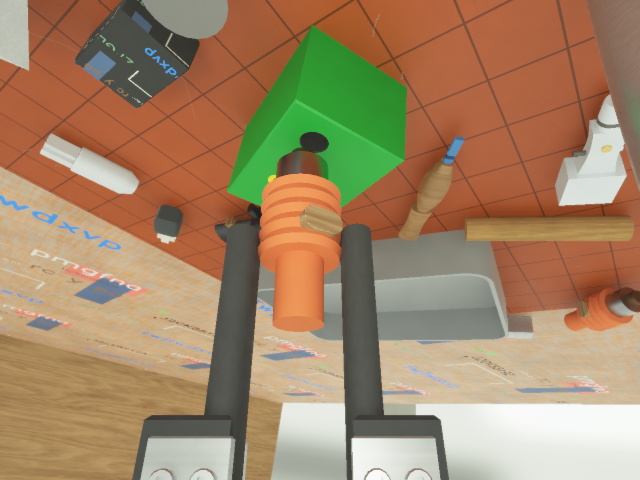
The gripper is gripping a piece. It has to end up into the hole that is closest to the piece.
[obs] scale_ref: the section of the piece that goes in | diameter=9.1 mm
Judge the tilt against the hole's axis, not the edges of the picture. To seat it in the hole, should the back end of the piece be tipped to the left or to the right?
left

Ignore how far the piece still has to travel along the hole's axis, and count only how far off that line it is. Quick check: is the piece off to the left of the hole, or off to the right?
It's off to the left.

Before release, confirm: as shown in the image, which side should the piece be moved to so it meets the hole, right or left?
Right

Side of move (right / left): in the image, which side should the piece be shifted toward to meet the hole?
Right

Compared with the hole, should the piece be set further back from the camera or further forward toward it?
Further forward
